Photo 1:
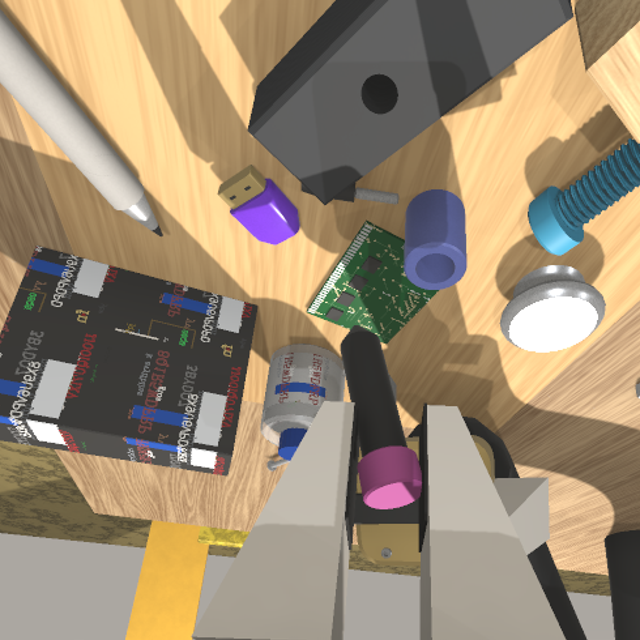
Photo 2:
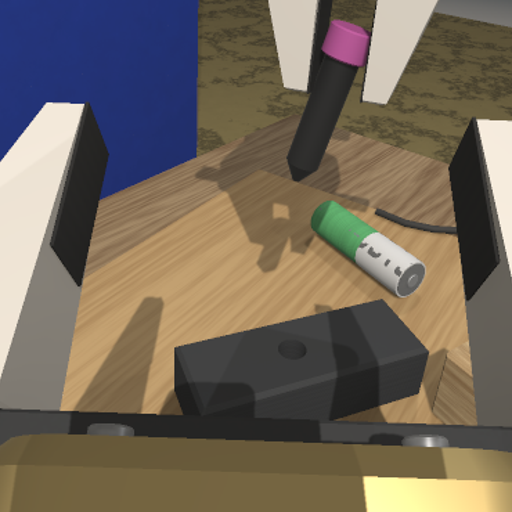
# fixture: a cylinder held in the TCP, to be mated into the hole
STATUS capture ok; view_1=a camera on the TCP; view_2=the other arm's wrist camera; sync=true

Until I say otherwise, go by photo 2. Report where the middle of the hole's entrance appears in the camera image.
[292, 349]
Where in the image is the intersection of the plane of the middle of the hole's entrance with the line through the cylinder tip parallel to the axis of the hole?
[277, 365]
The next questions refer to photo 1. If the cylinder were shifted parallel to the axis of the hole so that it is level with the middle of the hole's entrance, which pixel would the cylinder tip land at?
[370, 129]
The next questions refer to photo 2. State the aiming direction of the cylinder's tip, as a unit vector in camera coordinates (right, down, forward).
[-0.32, 0.85, 0.42]
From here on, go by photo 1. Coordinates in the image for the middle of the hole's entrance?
[379, 94]
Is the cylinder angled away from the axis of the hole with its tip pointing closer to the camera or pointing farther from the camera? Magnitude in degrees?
7° farther
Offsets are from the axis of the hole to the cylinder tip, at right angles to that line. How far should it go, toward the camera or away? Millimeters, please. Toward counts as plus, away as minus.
+10.6 mm
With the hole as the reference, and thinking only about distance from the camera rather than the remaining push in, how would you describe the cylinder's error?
Further from the camera than the target
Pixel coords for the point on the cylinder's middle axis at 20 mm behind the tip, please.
[370, 388]
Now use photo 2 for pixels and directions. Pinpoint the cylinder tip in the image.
[295, 180]
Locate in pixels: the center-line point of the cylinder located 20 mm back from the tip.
[318, 122]
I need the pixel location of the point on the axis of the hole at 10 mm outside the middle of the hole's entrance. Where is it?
[294, 329]
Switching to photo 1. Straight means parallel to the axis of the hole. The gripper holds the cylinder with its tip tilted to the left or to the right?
The tip is tilted to the left.
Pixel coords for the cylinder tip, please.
[356, 327]
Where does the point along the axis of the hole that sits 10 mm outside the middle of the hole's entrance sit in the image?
[378, 116]
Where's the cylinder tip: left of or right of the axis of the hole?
Left
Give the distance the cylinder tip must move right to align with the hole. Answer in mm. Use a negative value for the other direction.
1.9
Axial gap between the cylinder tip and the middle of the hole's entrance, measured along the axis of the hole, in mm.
77.4 mm
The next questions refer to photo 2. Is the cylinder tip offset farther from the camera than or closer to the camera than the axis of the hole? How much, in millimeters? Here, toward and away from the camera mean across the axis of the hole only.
9.6 mm closer
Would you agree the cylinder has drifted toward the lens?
Yes
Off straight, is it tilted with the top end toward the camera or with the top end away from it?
Top away
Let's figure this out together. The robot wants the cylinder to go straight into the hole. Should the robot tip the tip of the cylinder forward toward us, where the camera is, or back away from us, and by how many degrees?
Back away from us, 3 degrees.
